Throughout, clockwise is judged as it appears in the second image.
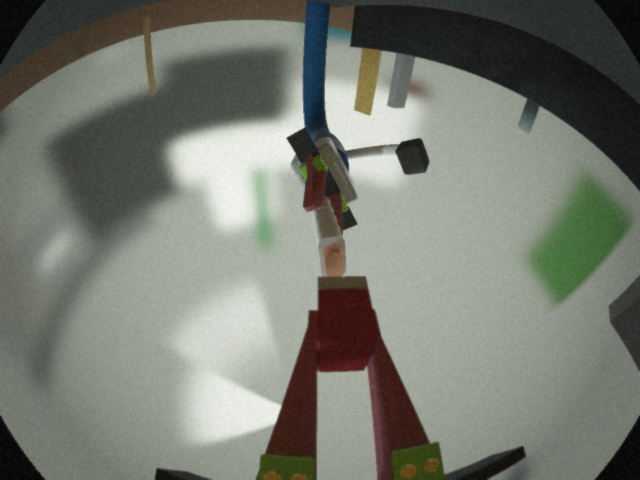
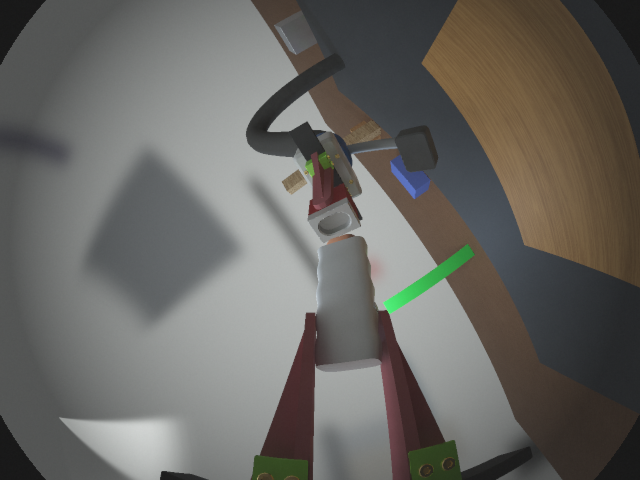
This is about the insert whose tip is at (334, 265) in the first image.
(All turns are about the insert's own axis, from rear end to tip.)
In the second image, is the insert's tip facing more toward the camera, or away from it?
away
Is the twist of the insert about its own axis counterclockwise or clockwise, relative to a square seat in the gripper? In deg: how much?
counterclockwise, 23°
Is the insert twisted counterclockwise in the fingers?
yes
